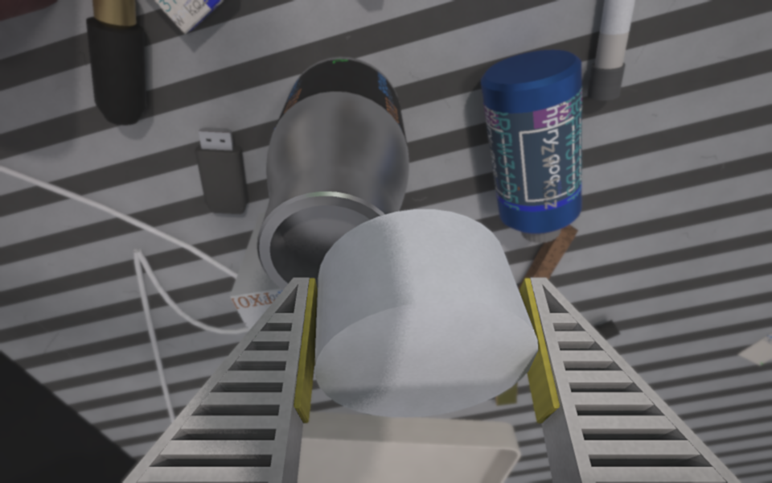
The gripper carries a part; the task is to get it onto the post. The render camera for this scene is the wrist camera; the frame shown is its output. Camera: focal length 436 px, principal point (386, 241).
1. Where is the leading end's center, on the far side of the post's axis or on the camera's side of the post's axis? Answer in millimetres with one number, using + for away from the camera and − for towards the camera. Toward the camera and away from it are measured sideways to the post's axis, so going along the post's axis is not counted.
-6.5
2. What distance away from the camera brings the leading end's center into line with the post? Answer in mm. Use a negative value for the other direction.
6.5
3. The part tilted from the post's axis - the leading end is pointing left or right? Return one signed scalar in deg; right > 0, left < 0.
-3
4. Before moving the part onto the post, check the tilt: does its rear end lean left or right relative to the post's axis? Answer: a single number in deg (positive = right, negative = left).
3
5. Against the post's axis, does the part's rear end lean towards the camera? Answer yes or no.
No
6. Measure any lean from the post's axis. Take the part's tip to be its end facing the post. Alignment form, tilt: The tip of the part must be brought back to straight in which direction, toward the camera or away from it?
The tip must be brought back 8° away from the camera.
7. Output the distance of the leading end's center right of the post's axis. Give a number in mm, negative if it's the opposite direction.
20.8
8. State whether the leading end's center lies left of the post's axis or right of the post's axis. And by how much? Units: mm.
20.8 mm right
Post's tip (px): (329, 255)
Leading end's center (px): (412, 279)
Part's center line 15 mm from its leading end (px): (421, 333)
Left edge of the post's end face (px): (260, 256)
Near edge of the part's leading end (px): (420, 208)
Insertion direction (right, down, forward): [-0.04, -0.60, 0.80]
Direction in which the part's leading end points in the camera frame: [-0.08, -0.70, 0.71]
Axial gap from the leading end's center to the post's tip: 17.4 mm
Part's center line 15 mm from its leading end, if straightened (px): (418, 327)
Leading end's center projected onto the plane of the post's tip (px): (406, 235)
